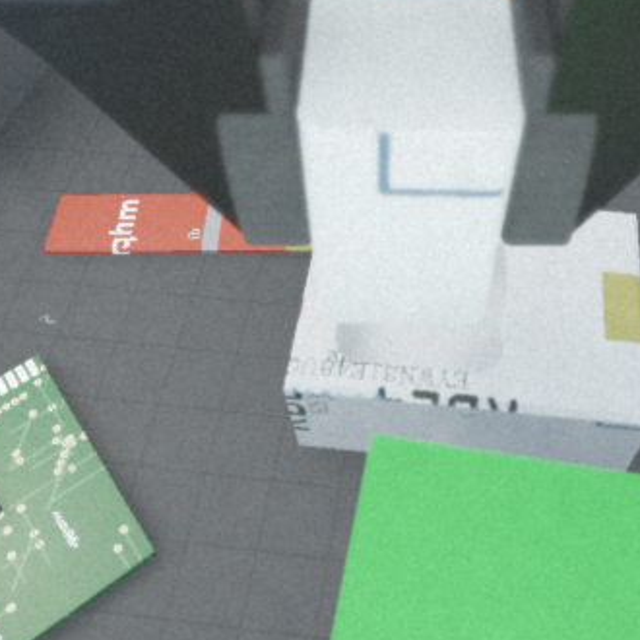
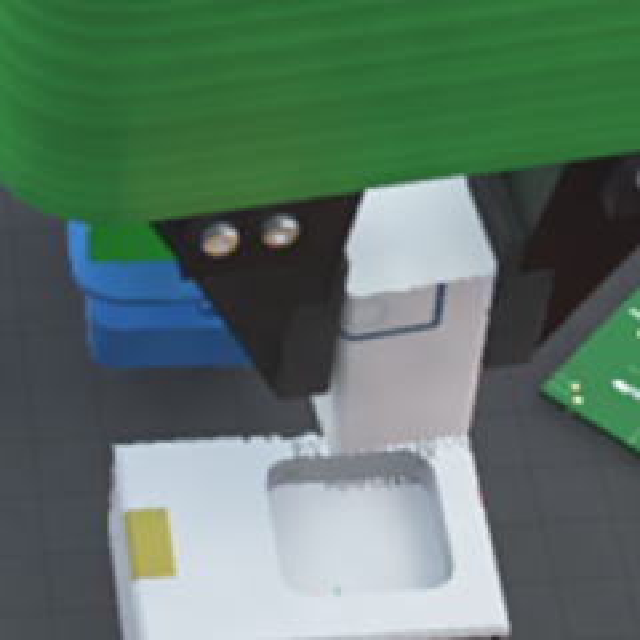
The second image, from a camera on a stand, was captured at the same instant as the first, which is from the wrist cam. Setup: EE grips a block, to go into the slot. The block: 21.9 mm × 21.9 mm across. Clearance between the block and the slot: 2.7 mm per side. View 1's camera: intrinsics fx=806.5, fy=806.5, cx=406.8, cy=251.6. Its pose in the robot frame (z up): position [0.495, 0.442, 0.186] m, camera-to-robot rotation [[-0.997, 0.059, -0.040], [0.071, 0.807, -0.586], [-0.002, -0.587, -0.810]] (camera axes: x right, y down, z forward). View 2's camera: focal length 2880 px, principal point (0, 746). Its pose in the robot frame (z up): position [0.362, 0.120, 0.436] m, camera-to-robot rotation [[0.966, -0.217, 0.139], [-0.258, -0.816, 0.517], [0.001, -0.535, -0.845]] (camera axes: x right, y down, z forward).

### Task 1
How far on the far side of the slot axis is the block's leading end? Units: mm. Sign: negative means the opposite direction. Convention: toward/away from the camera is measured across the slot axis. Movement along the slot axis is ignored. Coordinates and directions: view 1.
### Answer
-8.1
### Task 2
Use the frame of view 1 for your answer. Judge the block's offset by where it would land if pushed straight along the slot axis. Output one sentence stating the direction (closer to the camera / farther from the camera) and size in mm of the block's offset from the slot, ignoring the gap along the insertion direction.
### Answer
The block is 8.1 mm closer to the camera.
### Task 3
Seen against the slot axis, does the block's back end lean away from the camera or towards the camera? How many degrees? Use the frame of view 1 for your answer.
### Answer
0°
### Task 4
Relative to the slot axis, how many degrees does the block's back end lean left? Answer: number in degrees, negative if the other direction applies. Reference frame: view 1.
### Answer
-2
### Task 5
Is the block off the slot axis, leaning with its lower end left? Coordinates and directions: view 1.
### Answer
Yes
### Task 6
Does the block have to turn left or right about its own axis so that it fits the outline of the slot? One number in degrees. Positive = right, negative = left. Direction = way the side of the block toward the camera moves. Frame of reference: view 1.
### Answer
-6
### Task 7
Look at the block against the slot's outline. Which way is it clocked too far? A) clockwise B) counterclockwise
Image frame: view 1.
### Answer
B
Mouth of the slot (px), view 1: (423, 294)
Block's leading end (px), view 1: (402, 256)
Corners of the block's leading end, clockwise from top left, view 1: (328, 194), (476, 197), (484, 325), (318, 322)
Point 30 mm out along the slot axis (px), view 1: (426, 176)
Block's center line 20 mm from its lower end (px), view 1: (406, 159)
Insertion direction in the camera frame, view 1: [0.00, 0.59, 0.81]
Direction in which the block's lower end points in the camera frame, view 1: [-0.03, 0.58, 0.81]
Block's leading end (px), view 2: (383, 390)
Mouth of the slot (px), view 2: (359, 522)
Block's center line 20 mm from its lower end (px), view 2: (394, 303)
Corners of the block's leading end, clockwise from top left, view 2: (296, 347), (433, 324), (472, 433), (331, 457)
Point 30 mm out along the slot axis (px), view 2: (380, 401)
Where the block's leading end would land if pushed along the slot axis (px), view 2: (367, 479)
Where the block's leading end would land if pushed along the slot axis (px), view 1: (403, 336)
